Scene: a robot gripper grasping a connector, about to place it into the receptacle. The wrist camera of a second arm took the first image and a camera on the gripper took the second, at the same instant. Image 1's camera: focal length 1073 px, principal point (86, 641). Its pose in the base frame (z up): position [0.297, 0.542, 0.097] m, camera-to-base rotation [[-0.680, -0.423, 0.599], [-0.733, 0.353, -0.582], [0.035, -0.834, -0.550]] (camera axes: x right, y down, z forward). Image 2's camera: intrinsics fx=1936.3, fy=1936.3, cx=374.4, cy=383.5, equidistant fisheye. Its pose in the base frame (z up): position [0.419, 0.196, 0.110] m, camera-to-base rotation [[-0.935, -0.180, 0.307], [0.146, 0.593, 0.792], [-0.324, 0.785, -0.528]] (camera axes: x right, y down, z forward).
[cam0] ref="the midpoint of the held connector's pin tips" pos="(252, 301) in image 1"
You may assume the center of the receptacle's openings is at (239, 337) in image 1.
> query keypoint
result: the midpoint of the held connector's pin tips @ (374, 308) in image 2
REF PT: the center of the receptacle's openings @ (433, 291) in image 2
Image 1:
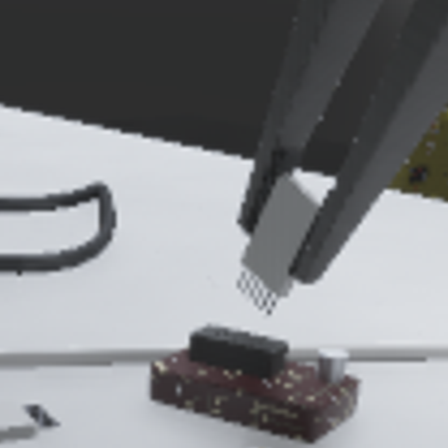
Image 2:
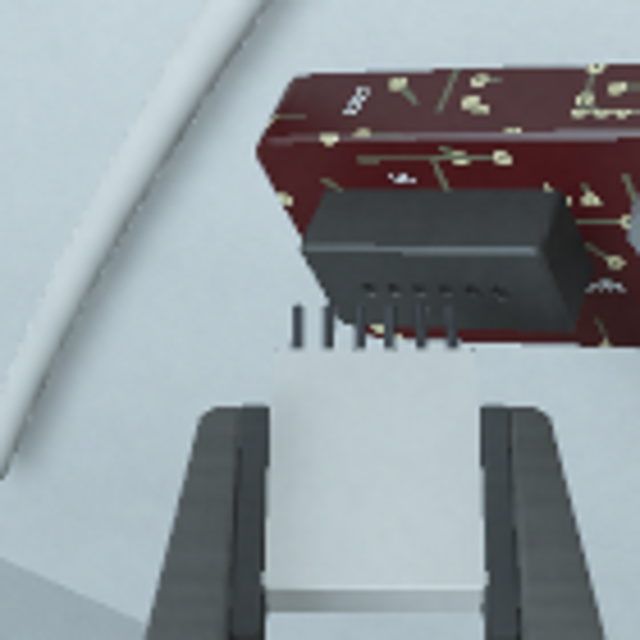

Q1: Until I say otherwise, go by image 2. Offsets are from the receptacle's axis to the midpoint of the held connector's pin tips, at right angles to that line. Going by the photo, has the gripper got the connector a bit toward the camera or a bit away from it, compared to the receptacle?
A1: A bit toward the camera, 5 mm.
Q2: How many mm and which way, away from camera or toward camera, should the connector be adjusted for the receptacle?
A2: 5 mm away from the camera.
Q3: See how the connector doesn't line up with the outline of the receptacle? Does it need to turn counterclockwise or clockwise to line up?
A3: counterclockwise
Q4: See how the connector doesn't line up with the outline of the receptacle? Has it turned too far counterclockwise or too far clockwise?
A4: clockwise
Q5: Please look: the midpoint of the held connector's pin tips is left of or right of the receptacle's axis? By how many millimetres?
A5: Left, 4 mm
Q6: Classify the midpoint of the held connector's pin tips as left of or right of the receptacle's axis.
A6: Left
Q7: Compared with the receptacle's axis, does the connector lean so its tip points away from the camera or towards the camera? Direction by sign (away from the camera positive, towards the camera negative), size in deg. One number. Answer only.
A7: 12
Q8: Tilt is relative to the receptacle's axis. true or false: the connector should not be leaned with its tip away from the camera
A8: true
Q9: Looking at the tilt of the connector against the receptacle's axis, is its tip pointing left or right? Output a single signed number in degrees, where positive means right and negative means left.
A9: -17
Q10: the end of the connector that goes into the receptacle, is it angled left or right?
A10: left
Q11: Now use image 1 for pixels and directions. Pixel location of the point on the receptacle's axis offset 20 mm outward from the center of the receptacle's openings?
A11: (248, 256)
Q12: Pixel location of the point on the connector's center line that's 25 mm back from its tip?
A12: (296, 210)
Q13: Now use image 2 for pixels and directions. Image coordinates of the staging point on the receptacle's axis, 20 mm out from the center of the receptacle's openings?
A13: (359, 475)
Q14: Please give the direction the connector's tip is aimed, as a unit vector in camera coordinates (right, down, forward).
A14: [0.00, -0.75, 0.67]
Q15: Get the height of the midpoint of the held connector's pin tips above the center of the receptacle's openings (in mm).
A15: 8 mm
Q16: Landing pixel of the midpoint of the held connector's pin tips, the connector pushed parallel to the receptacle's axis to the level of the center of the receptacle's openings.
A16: (403, 241)
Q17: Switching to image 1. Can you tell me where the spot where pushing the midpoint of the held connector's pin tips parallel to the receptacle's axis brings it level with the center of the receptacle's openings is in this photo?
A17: (248, 330)
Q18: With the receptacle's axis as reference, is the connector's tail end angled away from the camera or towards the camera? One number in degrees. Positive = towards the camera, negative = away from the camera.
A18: 9
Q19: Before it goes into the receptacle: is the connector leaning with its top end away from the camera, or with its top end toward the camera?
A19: toward
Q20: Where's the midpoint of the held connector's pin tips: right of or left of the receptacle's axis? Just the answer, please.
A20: Right
